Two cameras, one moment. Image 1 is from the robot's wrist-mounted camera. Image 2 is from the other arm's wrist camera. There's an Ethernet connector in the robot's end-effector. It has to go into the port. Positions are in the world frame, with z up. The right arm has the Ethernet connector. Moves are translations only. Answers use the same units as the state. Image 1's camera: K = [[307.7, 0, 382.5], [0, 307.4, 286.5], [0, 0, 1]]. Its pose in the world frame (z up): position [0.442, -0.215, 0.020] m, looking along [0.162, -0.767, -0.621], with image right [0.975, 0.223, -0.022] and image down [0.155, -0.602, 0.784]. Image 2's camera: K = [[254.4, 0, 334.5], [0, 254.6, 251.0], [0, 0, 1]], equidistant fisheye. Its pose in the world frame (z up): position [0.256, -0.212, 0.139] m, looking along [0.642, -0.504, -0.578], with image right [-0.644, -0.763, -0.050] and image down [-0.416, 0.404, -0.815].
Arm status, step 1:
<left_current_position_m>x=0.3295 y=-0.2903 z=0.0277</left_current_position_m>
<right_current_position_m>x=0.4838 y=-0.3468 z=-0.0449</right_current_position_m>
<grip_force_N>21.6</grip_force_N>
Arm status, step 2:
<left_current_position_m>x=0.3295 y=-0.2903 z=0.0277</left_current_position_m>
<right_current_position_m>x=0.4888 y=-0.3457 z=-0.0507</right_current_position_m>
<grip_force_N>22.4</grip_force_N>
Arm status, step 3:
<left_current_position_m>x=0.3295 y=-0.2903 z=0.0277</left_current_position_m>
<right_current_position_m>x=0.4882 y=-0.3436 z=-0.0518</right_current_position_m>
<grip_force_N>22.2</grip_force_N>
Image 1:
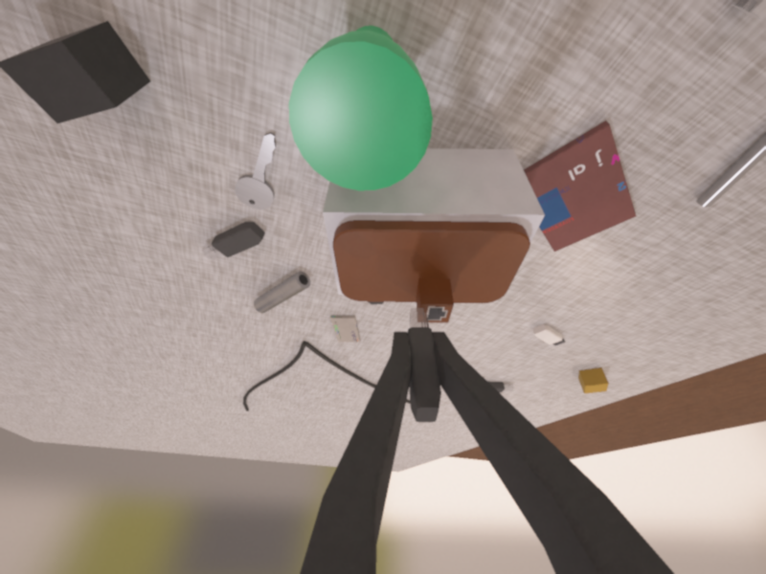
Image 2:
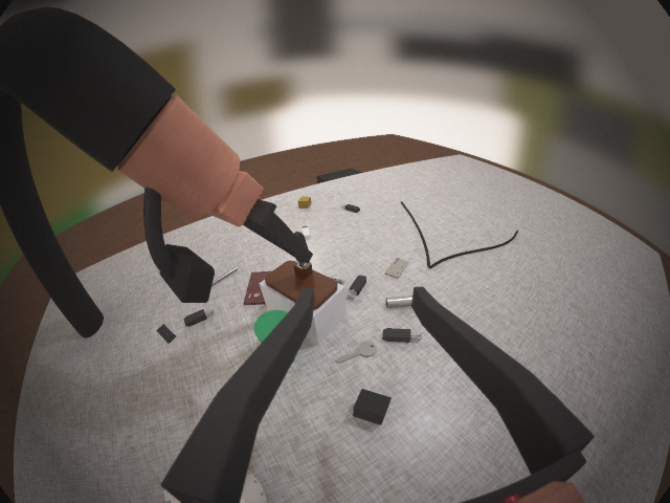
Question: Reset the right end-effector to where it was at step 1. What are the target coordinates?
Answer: x=0.4838 y=-0.3468 z=-0.0449

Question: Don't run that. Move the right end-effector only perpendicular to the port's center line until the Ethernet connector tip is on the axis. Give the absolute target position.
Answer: x=0.4990 y=-0.3439 z=-0.0518

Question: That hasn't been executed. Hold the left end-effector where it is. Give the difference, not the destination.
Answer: x=0.0000 y=0.0000 z=0.0000

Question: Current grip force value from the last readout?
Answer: 22.2 N
